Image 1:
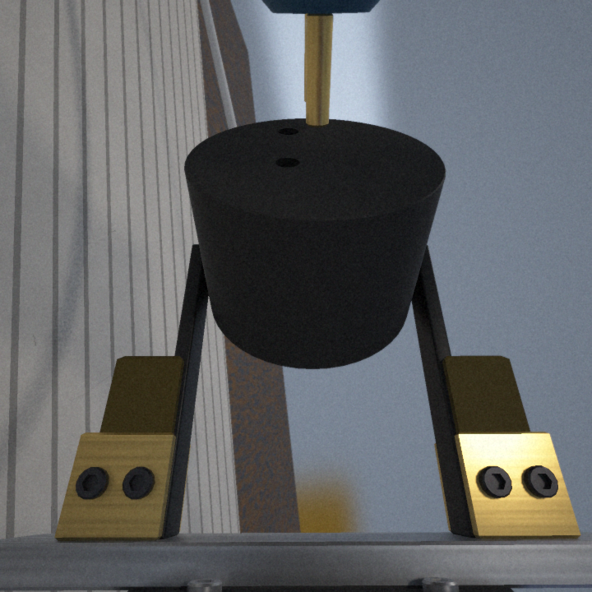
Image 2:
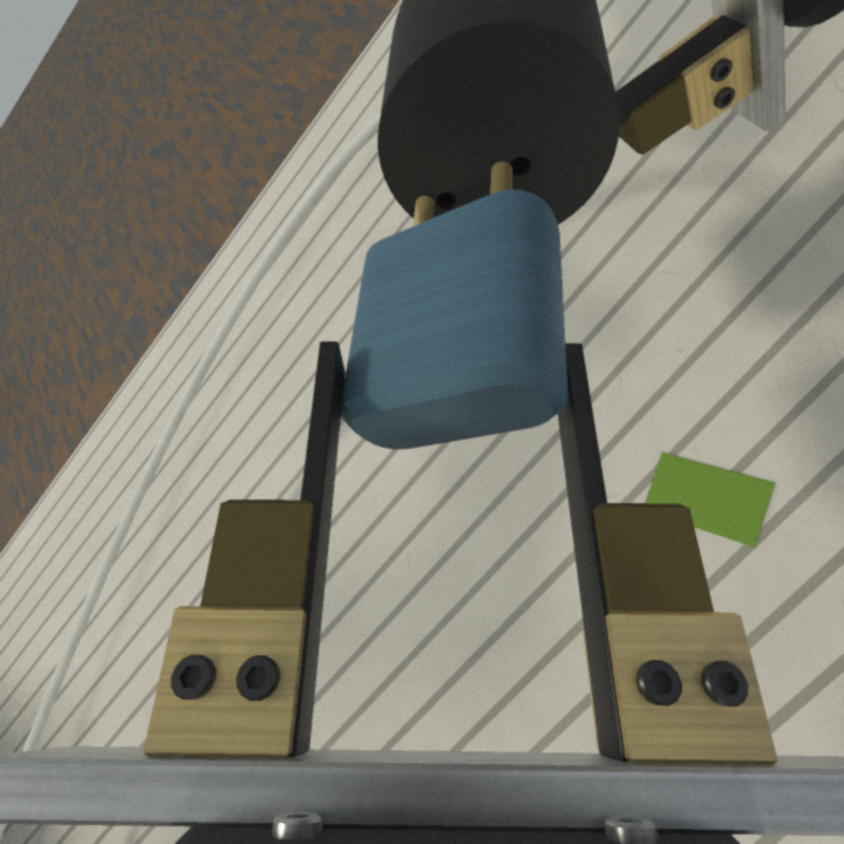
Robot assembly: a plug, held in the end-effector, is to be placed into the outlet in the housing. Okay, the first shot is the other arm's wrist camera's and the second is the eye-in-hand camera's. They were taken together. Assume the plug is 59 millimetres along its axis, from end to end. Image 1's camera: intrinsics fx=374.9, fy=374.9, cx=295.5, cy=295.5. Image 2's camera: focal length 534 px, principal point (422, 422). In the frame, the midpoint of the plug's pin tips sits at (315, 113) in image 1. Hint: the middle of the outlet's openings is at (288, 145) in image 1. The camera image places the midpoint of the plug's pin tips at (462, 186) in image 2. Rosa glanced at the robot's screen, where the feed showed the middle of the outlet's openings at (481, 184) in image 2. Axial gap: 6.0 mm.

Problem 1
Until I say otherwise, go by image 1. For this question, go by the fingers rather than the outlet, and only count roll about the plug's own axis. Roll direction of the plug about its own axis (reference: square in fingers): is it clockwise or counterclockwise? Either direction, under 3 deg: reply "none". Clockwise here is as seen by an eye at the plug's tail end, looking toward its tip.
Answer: Counterclockwise
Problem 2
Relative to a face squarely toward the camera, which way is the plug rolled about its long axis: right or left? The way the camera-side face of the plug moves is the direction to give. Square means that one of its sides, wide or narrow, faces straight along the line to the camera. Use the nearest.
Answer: Right
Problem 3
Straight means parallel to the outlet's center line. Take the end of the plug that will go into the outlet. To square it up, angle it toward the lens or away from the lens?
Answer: Away from the lens
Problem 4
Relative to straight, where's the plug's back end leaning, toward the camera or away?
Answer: It's leaning away from the camera.
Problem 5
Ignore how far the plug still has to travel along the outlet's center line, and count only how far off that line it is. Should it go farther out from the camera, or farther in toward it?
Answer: Farther in toward the camera, 2 mm.
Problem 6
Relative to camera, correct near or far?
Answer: Near
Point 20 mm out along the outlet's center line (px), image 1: (287, 34)
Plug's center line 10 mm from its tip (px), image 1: (316, 57)
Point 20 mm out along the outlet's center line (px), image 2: (481, 245)
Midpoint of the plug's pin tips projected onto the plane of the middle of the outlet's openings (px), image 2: (462, 168)
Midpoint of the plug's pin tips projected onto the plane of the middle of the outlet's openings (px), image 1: (314, 142)
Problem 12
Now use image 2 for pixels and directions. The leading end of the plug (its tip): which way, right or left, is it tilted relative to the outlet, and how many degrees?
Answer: Right, 1.7°
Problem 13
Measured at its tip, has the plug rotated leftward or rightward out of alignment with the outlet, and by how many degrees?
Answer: Rightward, 1.7°
